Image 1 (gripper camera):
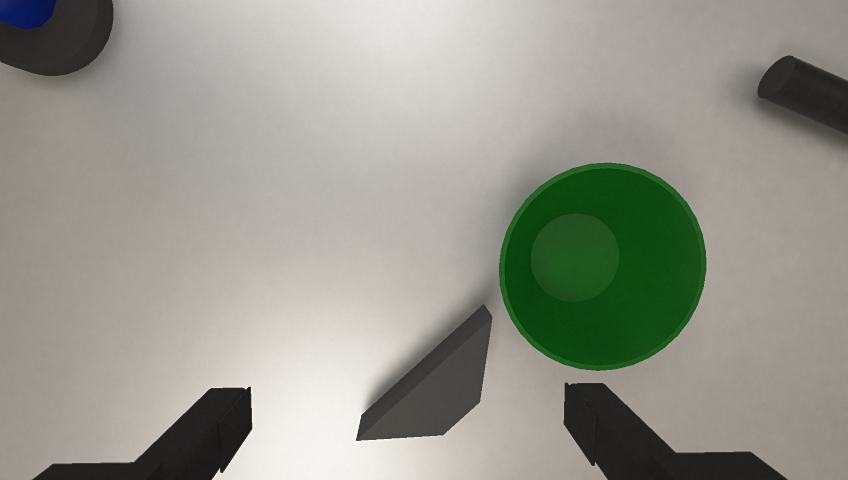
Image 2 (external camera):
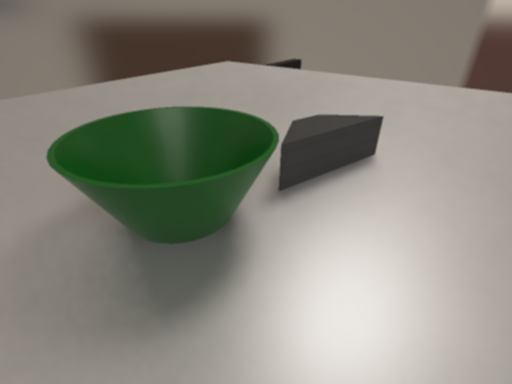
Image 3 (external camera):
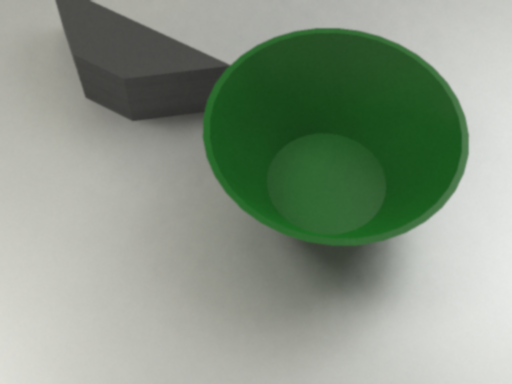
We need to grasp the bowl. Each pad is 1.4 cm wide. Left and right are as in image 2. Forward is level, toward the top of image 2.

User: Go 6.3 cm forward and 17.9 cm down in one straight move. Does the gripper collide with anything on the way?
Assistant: No
